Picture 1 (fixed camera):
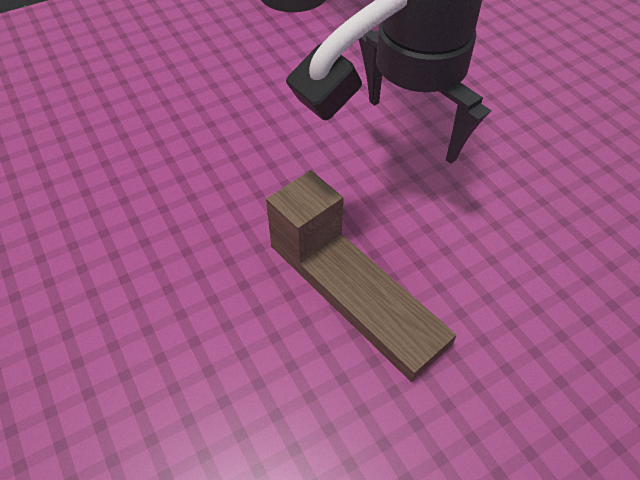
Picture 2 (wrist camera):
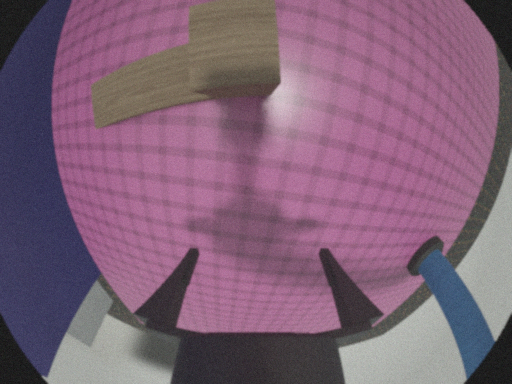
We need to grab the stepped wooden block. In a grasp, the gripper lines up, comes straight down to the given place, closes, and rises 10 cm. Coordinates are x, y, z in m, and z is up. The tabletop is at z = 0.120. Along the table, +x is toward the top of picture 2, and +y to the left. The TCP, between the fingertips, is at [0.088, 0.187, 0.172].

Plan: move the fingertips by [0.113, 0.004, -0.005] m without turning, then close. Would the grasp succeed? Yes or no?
Yes
